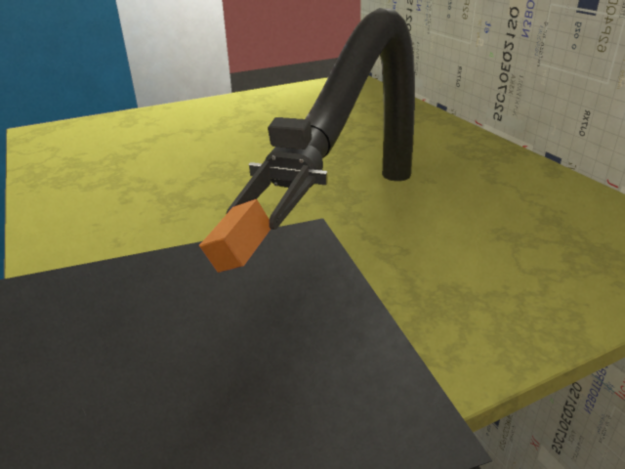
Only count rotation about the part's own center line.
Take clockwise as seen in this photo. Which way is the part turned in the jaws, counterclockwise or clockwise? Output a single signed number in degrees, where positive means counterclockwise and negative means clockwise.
27

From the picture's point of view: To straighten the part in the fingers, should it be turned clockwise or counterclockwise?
Clockwise

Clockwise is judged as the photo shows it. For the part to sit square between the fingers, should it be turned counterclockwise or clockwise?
Clockwise

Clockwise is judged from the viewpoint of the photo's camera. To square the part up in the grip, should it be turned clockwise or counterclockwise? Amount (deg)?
27 deg clockwise
